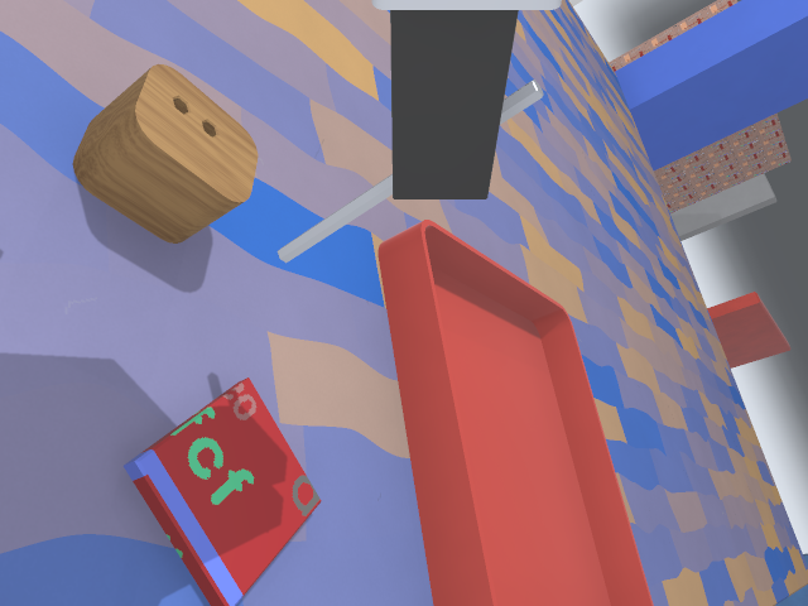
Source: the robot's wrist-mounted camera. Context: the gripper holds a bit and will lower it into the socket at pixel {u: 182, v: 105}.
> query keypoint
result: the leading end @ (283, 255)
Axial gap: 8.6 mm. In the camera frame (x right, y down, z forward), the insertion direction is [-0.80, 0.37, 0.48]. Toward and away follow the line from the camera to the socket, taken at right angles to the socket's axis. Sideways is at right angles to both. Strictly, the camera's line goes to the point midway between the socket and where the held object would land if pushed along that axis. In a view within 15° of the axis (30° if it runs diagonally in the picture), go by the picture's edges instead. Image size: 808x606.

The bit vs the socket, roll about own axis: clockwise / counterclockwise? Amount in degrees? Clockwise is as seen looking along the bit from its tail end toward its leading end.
Hard to tell from this view: probably between 18 degrees clockwise and 13 degrees counterclockwise. A closer look or another angle would help.

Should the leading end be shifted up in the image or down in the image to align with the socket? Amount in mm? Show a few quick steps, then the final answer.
Leading end at (283, 255), socket at (182, 105)
Gap along the axis ≈ 8.6 mm
Pushed straight in, it lands at (257, 270)
Its miss has a component of 179.1 px down in the image
Scale that way ≈ 4.39 px/mm
Offset = 179.1 / 4.39 = 40.8 mm
So: 40.8 mm up

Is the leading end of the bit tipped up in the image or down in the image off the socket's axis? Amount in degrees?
3 degrees down
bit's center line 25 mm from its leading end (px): (361, 204)
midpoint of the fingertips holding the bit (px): (438, 169)
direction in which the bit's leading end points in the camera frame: [-0.76, 0.40, 0.51]
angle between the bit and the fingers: 49 degrees
